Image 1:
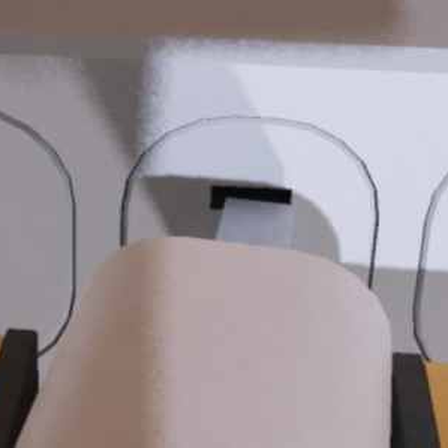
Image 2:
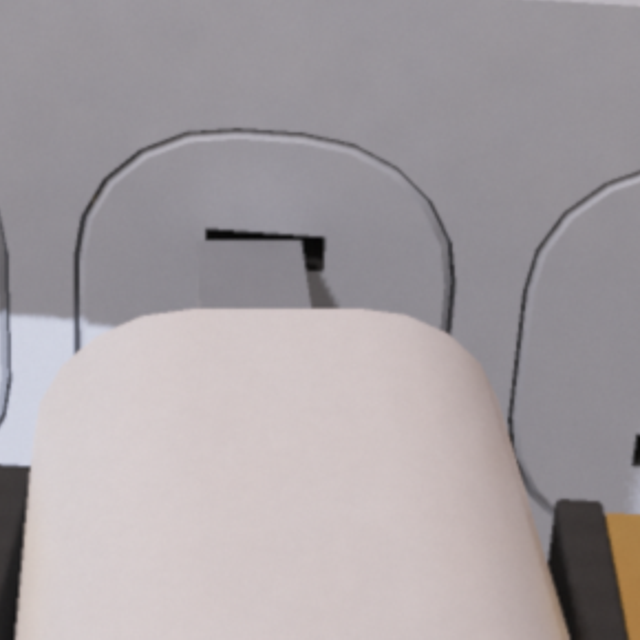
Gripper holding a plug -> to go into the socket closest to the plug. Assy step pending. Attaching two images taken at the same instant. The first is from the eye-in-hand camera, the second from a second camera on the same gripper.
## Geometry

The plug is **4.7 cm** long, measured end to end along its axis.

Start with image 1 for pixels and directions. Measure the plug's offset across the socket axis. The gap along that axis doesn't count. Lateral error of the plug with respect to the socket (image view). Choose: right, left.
Right
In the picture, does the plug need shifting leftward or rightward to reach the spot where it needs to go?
It needs shifting leftward.
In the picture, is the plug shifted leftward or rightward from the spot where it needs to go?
It's shifted rightward.
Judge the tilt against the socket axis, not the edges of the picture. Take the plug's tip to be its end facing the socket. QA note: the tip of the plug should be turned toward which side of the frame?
Left
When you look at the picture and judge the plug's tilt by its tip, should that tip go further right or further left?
The tip should go further left.
